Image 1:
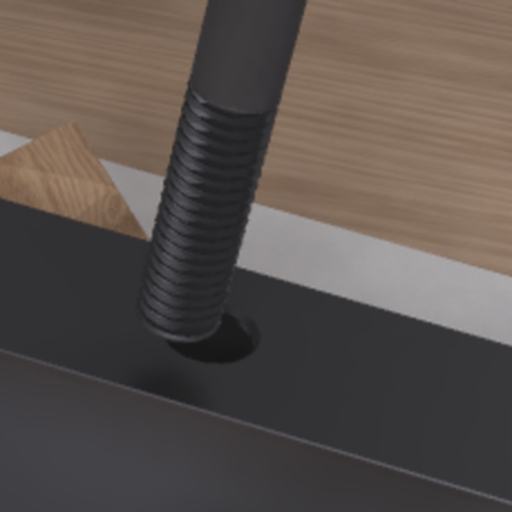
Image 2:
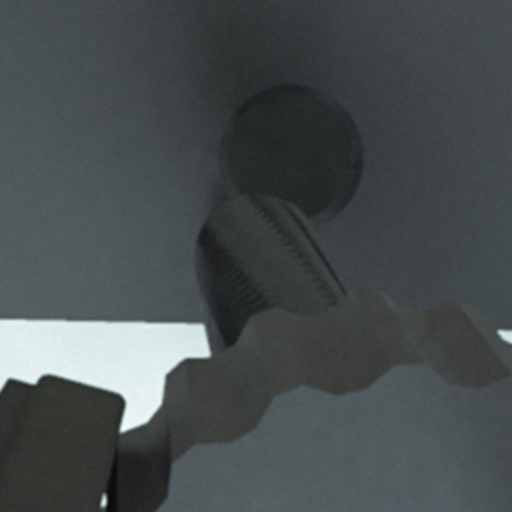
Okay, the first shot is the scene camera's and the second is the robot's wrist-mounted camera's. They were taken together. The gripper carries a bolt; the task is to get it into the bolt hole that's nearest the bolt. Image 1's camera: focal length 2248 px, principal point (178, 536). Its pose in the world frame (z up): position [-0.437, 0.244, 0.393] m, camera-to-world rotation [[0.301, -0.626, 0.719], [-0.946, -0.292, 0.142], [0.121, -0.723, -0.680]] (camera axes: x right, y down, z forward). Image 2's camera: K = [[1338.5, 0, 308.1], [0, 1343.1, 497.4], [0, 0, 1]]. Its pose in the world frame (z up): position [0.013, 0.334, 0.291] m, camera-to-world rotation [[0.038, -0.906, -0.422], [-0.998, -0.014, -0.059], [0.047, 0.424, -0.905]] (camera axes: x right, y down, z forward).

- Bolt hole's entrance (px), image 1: (210, 331)
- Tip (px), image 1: (177, 316)
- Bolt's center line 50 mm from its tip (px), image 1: (223, 132)
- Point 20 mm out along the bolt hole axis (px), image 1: (221, 262)
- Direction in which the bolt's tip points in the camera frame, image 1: [-0.20, 0.70, 0.68]
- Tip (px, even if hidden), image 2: (255, 254)
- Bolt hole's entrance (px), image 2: (291, 160)
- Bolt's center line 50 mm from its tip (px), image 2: (291, 357)
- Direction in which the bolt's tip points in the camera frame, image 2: [-0.12, -0.42, 0.90]
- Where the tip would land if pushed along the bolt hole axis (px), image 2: (254, 236)
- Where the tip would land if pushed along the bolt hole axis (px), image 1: (171, 355)
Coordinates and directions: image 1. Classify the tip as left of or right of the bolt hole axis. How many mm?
Left, 8.0 mm
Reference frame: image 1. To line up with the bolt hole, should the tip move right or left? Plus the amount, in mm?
Right, 8.0 mm
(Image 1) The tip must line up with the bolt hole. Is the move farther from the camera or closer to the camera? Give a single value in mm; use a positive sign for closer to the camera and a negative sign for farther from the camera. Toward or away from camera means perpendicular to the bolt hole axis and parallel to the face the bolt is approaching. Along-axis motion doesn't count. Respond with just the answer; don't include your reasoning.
-11.2
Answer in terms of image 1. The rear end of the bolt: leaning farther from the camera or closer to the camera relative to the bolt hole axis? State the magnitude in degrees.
0°
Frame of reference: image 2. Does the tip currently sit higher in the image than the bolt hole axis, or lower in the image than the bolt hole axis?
Lower
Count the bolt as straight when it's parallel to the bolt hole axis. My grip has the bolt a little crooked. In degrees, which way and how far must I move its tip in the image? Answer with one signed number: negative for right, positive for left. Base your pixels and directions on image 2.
-4°
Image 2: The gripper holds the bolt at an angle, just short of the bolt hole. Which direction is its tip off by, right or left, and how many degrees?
Left, 4 degrees
